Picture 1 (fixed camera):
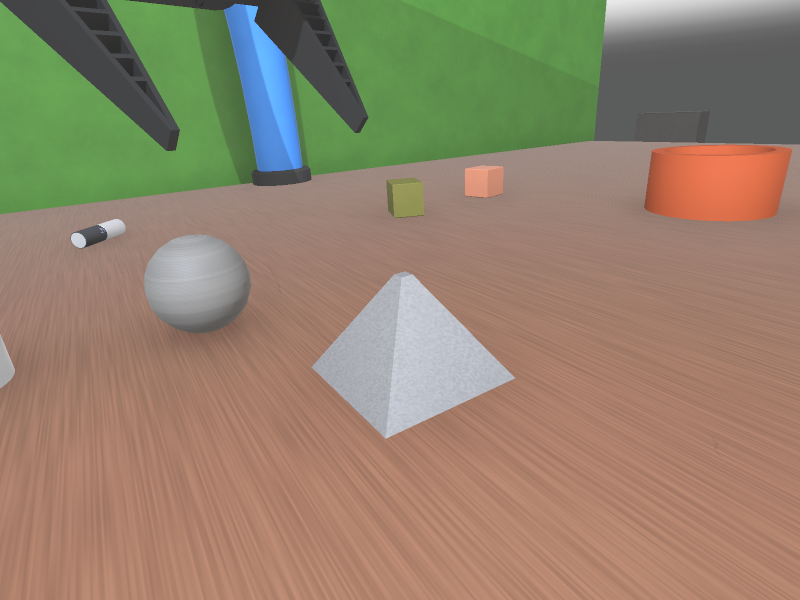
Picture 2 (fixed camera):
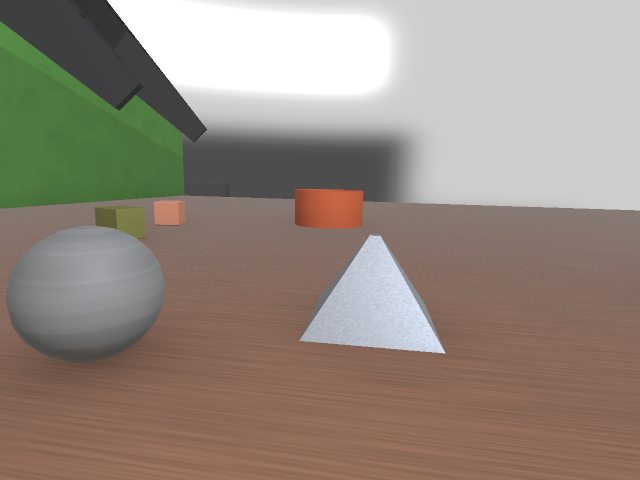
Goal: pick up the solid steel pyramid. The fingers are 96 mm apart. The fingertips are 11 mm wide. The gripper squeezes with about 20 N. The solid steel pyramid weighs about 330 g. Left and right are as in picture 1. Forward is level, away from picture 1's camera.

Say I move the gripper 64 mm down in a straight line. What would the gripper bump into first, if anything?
The ball
